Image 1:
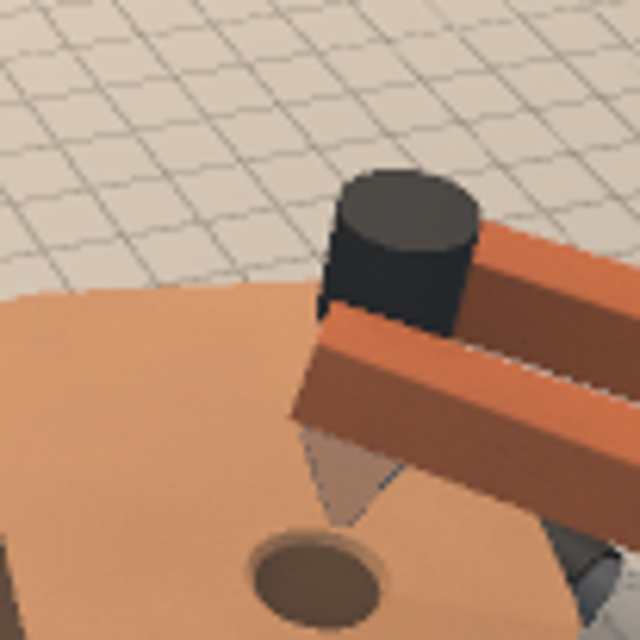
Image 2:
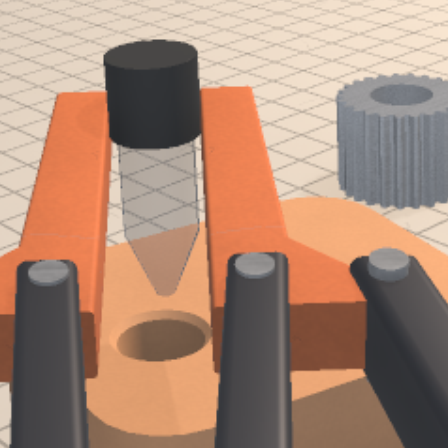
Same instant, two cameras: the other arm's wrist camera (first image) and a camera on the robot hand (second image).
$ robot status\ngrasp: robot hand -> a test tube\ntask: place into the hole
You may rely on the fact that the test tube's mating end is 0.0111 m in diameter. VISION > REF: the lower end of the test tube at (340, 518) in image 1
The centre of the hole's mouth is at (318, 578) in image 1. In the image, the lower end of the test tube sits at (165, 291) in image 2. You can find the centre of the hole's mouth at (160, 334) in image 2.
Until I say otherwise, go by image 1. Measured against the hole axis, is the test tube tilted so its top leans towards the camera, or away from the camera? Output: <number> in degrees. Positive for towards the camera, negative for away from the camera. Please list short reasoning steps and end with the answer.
Lower end at (340, 518)
30 mm back along its center line: (394, 276)
If it were straight, that would be at (394, 276)
The difference has a component of 0.0 px away from the camera
At about 6.14 px/mm, that's 0.0 / 6.14 = 0.0 mm
Its top leans asin(0.0 / 30) = 0° that way
So: 0
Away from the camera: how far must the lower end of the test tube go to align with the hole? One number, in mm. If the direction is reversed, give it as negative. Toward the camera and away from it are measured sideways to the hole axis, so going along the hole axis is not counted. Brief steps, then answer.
Image 1: lower end at (340, 518), hole at (318, 578)
Image 2: lower end at (165, 291), hole at (160, 334)
Let g be the gap along the axis, d the offset away from image 1's camera, and s the offset to the right in image 1
s ≈ 0.8 mm
In image 1 it looks 6.4 mm out along the axis: 0.75 g + 0.66 d = 6.4
In image 2 it looks 1.2 mm across the axis (right is positive): 1.0 d + 0.03 s = 1.2
Solving: g = 7.5 mm, d = 1.2 mm
So: -1.2
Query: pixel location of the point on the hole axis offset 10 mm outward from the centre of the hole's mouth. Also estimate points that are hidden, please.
(335, 505)
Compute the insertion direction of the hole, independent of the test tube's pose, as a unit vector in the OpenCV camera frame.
[-0.03, 0.69, 0.72]
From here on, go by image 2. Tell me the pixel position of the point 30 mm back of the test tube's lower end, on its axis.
(153, 103)
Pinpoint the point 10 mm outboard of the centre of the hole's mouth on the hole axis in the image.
(156, 275)
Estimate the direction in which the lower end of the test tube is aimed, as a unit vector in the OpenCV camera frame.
[0.05, 0.95, 0.30]
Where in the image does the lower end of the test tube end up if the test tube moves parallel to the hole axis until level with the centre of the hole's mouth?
(168, 336)
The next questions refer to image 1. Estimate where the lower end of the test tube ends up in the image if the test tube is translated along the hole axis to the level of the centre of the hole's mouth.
(327, 572)
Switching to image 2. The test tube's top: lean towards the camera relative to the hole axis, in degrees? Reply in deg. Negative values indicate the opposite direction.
0
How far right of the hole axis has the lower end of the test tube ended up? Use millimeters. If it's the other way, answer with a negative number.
1.2
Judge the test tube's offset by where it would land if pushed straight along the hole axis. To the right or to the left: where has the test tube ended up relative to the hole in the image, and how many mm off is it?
To the right, 1.2 mm
